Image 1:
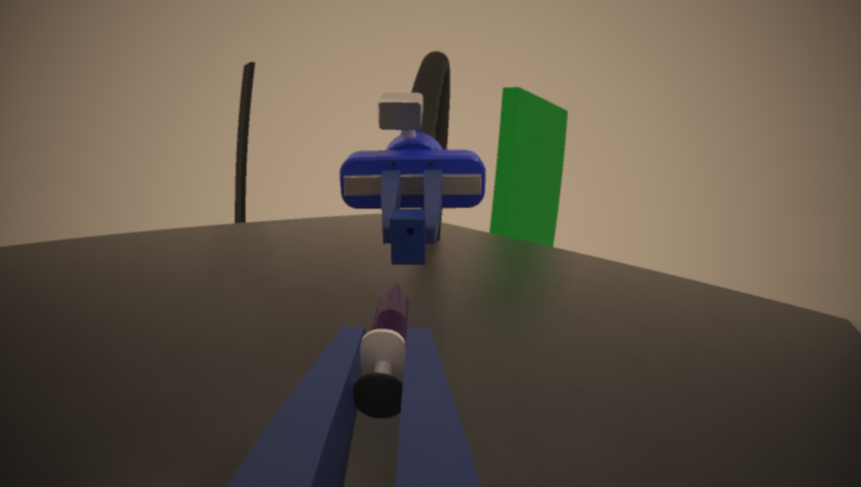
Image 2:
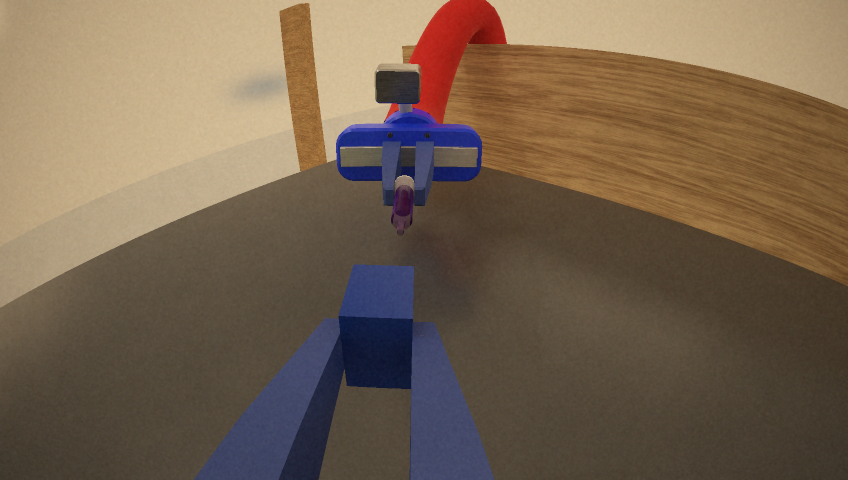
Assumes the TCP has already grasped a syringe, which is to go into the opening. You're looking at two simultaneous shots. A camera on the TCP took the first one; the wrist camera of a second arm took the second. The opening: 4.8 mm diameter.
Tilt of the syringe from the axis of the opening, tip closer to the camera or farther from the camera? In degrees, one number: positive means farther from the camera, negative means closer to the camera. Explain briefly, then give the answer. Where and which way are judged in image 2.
Tip at (400, 232)
50 mm back along its center line: (403, 199)
If it were straight, that would be at (403, 199)
The difference has a component of 0.0 px farther from the camera
At about 1.46 px/mm, that's 0.0 / 1.46 = 0.0 mm
Its back end leans asin(0.0 / 50) = 0° that way
Answer: 0
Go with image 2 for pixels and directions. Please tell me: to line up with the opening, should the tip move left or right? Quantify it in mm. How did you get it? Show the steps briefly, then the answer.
Tip at (400, 232), opening at (379, 283)
Gap along the axis ≈ 65.7 mm
Pushed straight in, it lands at (392, 306)
Its miss has a component of 16.1 px right
Scale that way ≈ 2.73 px/mm
Offset = 16.1 / 2.73 = 5.9 mm
Answer: Left, 5.9 mm
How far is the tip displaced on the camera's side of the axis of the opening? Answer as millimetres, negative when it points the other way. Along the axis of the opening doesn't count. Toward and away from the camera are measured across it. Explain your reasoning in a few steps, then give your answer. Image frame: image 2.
Image 2: tip at (400, 232), opening at (379, 283)
Image 1: tip at (396, 287), opening at (410, 231)
Let g be the gap along the axis, d the offset away from image 2's camera, and s the offset to the right in image 2
s ≈ 5.9 mm
In image 2 it looks 28.2 mm out along the axis: 0.54 g - 0.84 d + 0.03 s = 28.2
In image 1 it looks 25.5 mm out along the axis: 0.23 g + 0.94 d + 0.24 s = 25.5
Solving: g = 66.5 mm, d = 9.4 mm
Answer: -9.4
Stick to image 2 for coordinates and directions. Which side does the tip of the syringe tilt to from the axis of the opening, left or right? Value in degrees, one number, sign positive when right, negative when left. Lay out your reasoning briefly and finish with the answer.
Tip at (400, 232)
50 mm back along its center line: (403, 199)
If it were straight, that would be at (403, 199)
The difference has a component of 0.0 px right
At about 1.56 px/mm, that's 0.0 / 1.56 = 0.0 mm
Its back end leans asin(0.0 / 50) = 0° that way
Answer: 0
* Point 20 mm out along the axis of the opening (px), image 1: (409, 240)
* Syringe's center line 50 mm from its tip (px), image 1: (387, 343)
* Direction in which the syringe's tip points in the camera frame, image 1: [-0.02, -0.26, 0.96]
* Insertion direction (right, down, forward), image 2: [0.01, 0.44, -0.90]
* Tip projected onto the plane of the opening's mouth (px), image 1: (402, 247)
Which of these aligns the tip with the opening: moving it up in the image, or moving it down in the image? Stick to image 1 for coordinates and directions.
Up
